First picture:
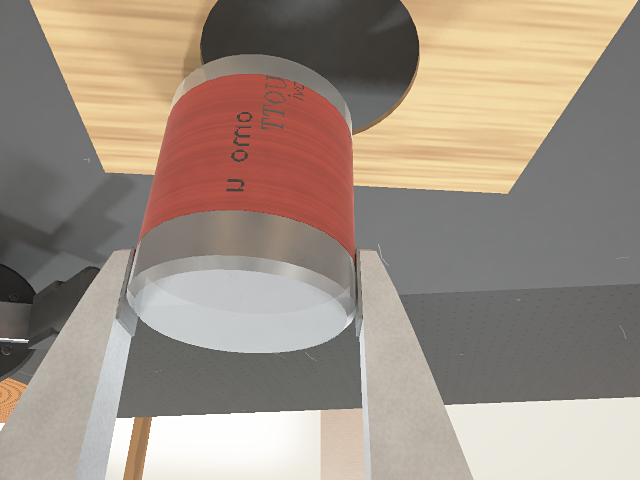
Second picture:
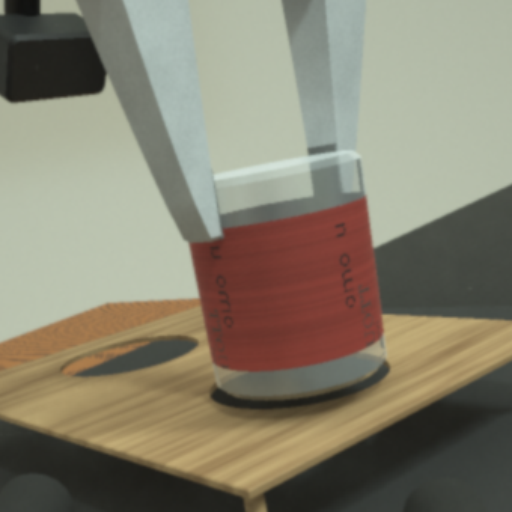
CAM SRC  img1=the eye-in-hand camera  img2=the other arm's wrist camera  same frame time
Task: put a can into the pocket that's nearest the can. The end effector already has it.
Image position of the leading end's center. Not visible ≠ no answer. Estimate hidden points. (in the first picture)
(263, 123)

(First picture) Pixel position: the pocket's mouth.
(310, 67)

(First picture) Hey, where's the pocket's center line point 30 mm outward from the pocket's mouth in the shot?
(309, 149)

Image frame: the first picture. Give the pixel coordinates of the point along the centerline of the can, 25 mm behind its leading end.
(256, 192)

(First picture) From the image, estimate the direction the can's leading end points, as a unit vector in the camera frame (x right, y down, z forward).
[0.02, -0.85, 0.52]

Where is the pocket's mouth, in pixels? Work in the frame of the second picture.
(298, 377)

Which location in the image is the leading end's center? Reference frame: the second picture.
(301, 372)

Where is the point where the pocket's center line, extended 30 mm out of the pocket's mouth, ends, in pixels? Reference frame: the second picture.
(284, 288)

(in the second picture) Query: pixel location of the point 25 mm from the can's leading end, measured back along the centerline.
(287, 292)

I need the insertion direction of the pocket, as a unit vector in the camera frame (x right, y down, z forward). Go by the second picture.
[0.17, 0.94, 0.29]

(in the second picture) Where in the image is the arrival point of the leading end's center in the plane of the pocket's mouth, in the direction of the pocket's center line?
(304, 395)

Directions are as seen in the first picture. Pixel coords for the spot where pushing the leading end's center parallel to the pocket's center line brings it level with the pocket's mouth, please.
(264, 105)

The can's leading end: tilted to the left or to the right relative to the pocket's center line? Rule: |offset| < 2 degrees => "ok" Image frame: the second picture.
ok

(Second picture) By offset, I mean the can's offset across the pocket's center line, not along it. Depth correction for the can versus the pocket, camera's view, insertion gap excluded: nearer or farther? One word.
farther

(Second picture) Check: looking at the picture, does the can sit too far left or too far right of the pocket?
Too far right

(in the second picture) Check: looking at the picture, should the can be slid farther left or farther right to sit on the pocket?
Farther left

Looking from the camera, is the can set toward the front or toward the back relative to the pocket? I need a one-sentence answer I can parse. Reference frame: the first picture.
It is set toward the back.

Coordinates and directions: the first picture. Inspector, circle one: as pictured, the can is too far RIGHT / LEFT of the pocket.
Left

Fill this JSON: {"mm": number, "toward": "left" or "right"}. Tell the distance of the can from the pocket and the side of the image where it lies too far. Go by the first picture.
{"mm": 12.6, "toward": "left"}
